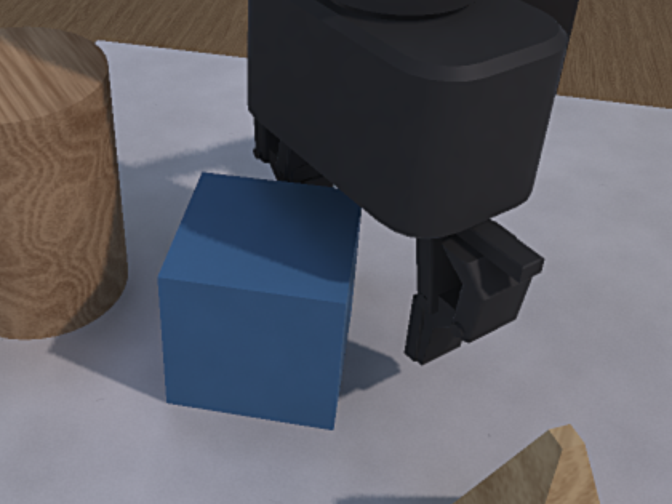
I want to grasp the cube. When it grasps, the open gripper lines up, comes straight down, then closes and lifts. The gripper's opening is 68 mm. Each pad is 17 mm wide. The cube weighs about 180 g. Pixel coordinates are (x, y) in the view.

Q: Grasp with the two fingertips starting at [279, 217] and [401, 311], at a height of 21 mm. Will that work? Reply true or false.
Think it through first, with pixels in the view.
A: Way in: clear.
The fingers overlap it by 37 mm from their tips.
They only catch its edge, so the first finger pushes it aside.
Answer: false
